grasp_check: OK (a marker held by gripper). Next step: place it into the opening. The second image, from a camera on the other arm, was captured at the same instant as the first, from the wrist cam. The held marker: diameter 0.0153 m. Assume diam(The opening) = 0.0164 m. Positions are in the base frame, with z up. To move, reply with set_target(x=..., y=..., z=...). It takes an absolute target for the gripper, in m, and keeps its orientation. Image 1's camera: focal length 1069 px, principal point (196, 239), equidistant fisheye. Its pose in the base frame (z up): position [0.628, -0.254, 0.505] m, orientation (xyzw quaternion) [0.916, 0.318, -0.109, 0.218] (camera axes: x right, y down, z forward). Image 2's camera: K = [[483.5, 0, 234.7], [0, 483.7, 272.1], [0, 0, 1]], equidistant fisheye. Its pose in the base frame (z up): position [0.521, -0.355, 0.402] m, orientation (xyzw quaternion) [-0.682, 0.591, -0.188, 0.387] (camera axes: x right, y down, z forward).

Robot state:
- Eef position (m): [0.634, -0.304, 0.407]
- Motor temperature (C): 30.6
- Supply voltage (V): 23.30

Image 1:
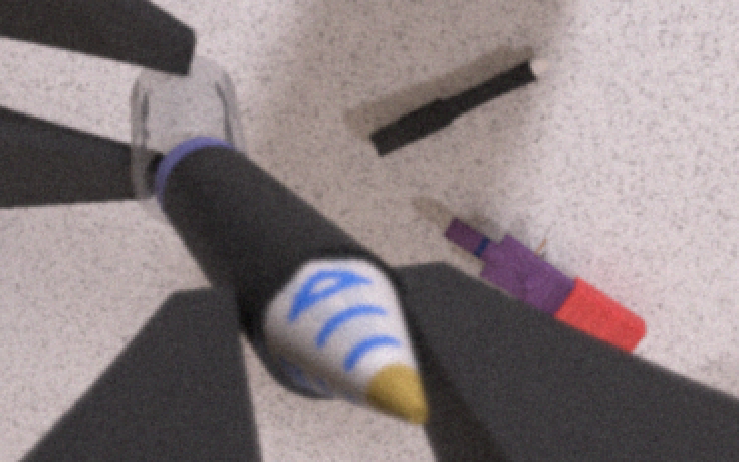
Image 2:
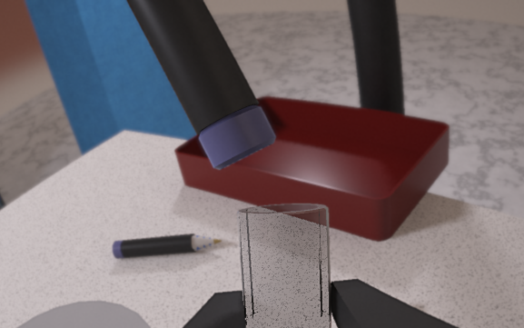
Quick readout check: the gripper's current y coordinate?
-0.304

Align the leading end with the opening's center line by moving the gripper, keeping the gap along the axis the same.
set_target(x=0.637, y=-0.311, z=0.406)
